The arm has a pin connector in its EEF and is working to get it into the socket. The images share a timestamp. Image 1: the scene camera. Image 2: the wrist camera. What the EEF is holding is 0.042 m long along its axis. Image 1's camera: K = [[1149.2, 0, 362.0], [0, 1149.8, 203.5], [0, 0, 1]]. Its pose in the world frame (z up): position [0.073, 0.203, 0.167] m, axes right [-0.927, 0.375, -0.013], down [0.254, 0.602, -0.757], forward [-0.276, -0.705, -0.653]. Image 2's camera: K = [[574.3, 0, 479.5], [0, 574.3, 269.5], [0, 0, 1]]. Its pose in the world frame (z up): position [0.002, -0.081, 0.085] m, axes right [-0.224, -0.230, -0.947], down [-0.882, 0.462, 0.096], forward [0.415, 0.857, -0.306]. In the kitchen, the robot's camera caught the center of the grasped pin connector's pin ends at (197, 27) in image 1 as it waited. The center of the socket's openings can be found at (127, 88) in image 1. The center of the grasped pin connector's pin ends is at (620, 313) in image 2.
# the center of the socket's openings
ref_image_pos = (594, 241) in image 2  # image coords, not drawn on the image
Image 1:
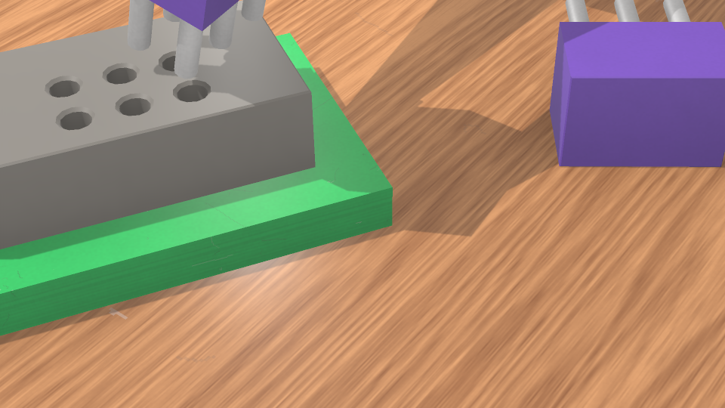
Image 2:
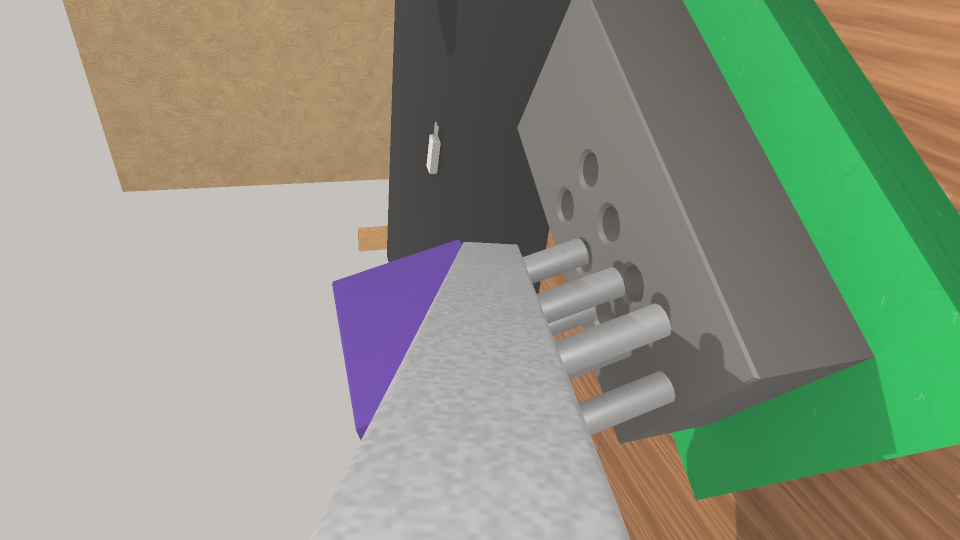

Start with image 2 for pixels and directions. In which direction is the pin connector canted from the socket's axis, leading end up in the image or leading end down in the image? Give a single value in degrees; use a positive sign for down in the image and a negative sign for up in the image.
-13
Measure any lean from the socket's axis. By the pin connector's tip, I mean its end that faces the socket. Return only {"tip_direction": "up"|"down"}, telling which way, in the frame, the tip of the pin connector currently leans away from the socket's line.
{"tip_direction": "up"}
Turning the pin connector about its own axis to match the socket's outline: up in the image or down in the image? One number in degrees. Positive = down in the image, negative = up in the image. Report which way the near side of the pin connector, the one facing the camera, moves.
38
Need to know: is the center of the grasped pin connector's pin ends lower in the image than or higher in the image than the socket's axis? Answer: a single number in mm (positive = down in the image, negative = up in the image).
13
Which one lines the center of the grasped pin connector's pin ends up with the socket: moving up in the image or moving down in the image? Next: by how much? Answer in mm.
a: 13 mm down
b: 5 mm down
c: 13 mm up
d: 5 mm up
c
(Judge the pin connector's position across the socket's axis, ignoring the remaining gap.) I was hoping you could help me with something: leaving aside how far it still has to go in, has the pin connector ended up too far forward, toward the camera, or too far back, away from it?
forward
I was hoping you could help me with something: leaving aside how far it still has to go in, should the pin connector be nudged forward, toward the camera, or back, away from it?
back
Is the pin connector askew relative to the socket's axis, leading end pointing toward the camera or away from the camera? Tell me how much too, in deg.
Toward, 9°
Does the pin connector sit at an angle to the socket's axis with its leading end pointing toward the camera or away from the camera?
Toward
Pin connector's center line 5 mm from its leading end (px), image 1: (199, 10)
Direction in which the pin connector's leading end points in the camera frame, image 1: [-0.20, 0.63, 0.75]
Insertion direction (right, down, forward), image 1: [0.01, 0.76, 0.65]
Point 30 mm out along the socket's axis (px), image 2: (439, 255)
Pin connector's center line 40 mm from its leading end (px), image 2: (379, 403)
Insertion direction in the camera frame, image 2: [0.95, -0.10, 0.31]
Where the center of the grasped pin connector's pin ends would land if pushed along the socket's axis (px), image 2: (649, 309)
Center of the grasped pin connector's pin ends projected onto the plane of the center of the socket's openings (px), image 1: (199, 49)
